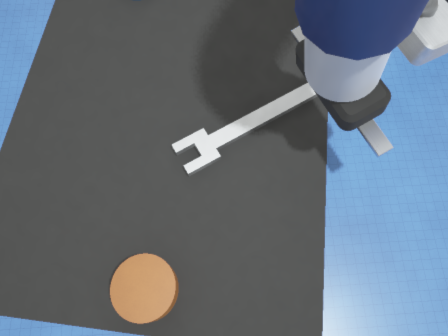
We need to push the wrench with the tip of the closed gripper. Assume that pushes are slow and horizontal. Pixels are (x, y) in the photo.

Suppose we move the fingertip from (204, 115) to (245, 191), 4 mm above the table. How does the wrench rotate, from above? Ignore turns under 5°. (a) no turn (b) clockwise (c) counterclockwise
c

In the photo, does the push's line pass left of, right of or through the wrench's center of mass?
Left of it

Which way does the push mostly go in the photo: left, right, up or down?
down
